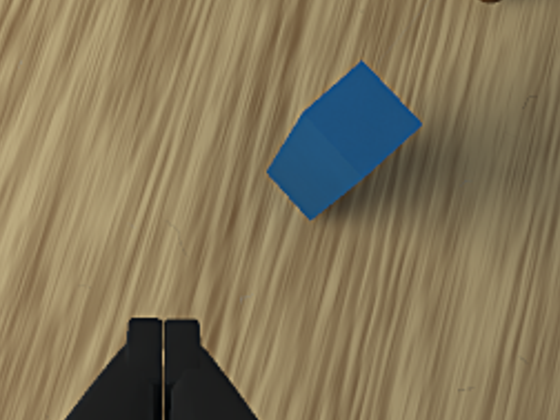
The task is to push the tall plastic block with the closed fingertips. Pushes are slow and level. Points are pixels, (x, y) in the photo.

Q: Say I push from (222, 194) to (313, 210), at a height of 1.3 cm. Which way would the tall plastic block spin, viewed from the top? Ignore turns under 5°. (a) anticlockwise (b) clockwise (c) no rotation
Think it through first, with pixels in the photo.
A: In the photo, it goes mostly right.
The center of mass is at (332, 152). Projected to the push's height, it's at (315, 170).
The push's line passes below the center of mass.
Pushing right, below the center of mass, turns it counterclockwise.
Answer: a
